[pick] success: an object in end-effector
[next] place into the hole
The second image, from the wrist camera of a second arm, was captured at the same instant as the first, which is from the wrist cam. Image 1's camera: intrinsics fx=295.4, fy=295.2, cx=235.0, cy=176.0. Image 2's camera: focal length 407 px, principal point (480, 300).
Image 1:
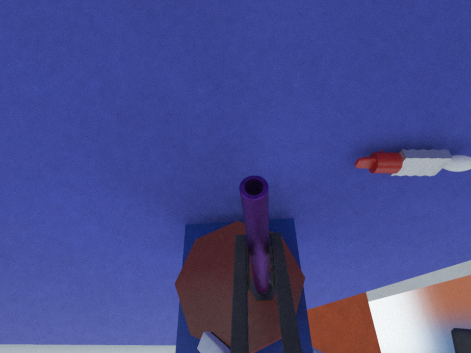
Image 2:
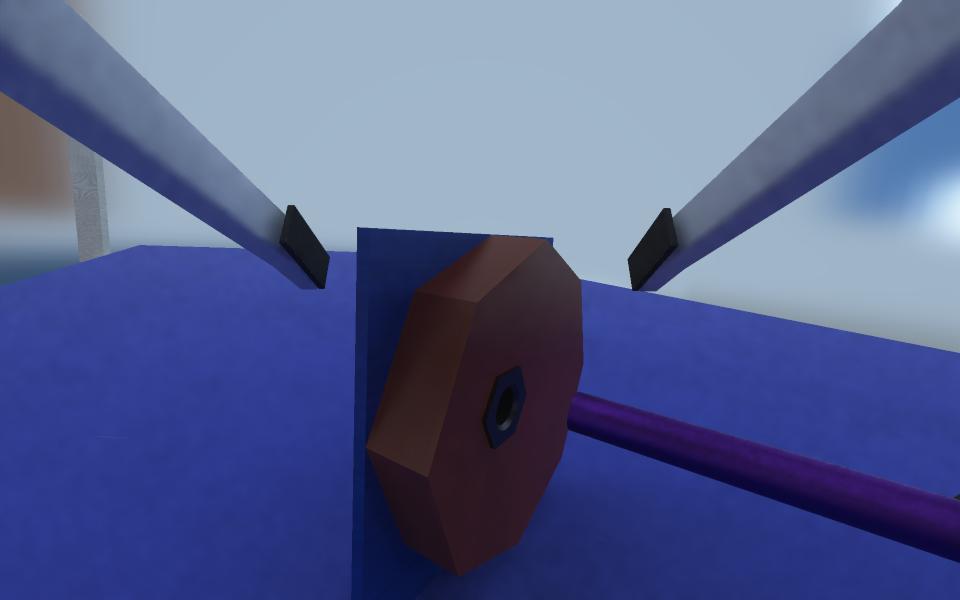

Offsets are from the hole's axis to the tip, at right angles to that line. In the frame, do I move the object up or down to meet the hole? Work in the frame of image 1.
up
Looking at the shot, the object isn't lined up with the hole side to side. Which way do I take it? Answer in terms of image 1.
Right
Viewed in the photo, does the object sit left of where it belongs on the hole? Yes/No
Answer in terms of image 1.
Yes
